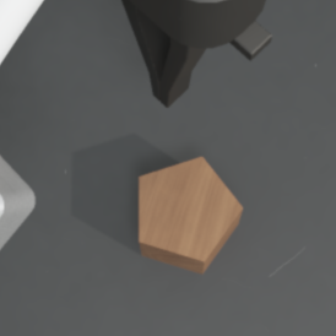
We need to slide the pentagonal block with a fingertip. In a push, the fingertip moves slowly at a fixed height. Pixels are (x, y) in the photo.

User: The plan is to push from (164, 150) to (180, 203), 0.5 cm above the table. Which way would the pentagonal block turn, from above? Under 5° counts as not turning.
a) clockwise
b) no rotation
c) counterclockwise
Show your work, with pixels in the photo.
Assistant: In the photo, it goes mostly down.
The center of mass is at (185, 216). Projected to the push's height, it's at (185, 222).
The push's line passes through the center of mass.
Pushing down, through the center of mass, slides it with almost no turn.
Answer: b
